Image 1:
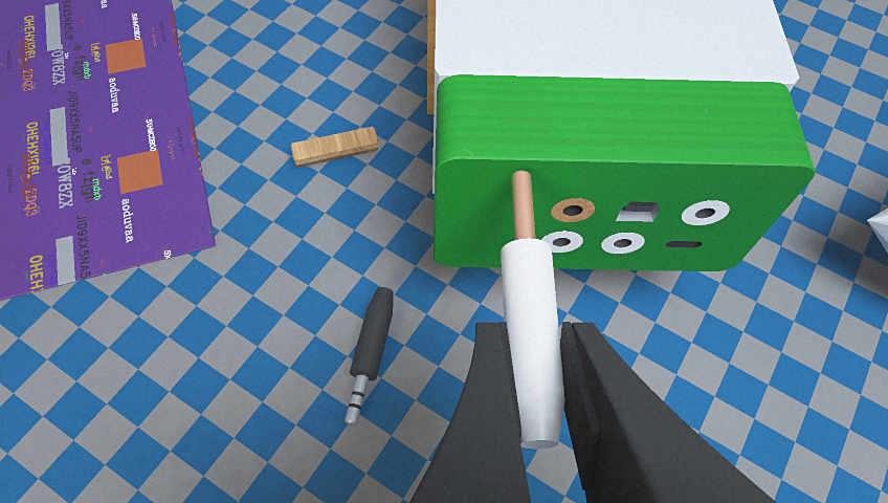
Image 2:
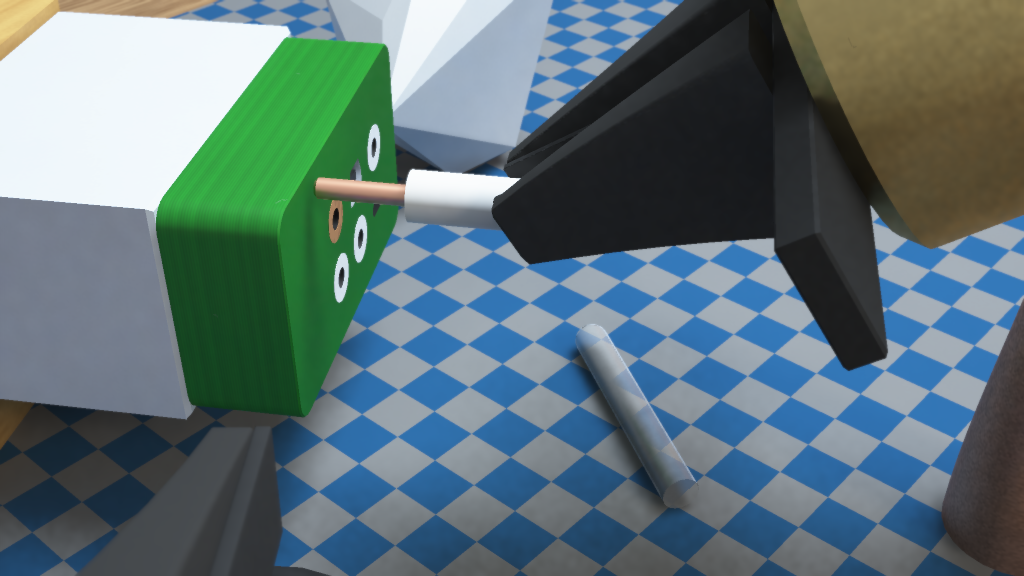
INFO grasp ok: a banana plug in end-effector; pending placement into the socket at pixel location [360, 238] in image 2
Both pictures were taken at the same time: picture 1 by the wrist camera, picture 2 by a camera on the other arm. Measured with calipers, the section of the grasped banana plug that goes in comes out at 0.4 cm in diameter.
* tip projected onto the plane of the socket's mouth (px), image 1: (520, 168)
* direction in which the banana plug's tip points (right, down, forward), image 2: [-0.99, -0.09, 0.13]
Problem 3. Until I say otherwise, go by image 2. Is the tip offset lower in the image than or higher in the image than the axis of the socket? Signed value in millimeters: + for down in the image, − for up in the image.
-9.4
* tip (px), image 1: (520, 174)
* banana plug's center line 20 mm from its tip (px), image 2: (421, 196)
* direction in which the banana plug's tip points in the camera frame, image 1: [0.00, -0.87, 0.49]
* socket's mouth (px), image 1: (622, 243)
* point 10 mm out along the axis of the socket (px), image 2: (405, 242)
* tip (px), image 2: (315, 187)
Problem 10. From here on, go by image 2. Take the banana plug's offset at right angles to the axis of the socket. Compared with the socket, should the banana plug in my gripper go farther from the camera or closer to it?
It should go farther from the camera.
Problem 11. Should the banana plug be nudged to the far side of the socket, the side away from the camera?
Yes
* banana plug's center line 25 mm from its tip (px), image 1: (528, 283)
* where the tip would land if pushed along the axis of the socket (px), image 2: (308, 187)
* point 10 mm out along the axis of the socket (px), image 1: (628, 279)
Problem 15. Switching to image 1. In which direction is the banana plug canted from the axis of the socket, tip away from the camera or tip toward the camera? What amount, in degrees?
1 deg toward
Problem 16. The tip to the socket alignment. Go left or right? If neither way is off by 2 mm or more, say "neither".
right
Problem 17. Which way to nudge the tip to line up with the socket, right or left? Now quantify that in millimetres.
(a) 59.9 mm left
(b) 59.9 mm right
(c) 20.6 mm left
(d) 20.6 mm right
d
